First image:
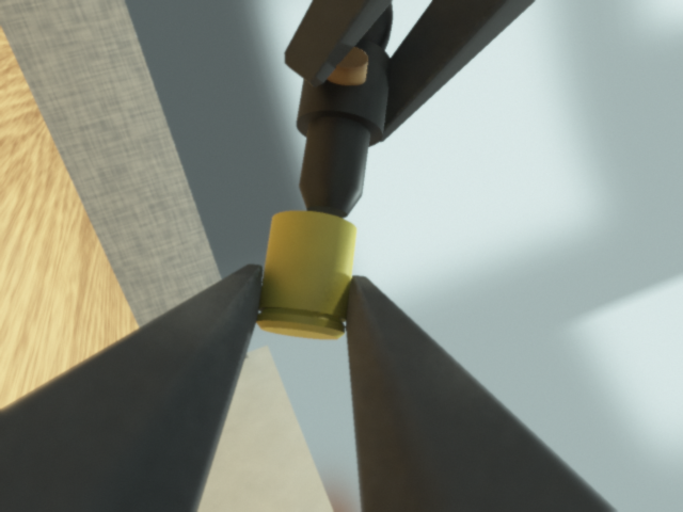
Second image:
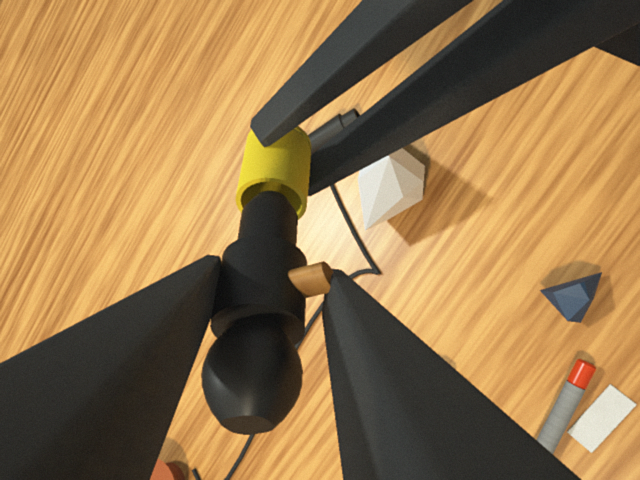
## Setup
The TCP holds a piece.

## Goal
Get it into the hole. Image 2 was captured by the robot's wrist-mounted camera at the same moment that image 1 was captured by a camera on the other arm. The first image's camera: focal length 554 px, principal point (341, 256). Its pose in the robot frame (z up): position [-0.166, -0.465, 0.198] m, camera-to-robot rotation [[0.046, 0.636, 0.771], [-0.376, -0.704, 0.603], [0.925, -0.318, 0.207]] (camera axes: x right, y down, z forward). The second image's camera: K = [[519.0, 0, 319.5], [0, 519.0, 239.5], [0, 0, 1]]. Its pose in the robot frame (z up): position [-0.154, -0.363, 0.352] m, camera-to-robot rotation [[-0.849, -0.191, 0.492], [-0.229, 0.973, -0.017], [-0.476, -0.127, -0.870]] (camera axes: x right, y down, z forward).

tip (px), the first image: (327, 212)
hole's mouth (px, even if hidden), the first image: (314, 225)
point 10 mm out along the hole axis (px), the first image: (319, 188)
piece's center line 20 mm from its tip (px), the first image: (338, 139)
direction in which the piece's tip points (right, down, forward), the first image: [-0.13, 0.97, -0.21]
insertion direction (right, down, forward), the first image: [-0.12, 0.96, -0.24]
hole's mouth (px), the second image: (271, 203)
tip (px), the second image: (271, 203)
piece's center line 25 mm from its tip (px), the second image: (263, 271)
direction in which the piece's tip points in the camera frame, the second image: [0.02, -0.76, 0.65]
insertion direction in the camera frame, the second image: [0.04, -0.78, 0.63]
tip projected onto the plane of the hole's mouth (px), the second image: (272, 195)
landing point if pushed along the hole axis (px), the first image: (325, 224)
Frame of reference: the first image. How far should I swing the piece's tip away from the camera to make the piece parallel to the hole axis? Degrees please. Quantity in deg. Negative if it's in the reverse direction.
-2
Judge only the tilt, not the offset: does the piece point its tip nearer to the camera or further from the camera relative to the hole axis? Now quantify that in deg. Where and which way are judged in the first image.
2° further
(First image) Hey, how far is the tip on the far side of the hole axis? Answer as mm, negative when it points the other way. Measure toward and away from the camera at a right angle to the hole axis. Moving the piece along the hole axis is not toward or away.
-2
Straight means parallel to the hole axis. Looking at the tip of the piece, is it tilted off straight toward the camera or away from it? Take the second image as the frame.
Away
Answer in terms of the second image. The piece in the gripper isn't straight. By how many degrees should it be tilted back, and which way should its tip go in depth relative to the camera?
2°, tip toward the camera
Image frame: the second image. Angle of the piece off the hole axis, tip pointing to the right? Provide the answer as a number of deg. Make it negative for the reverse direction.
-1
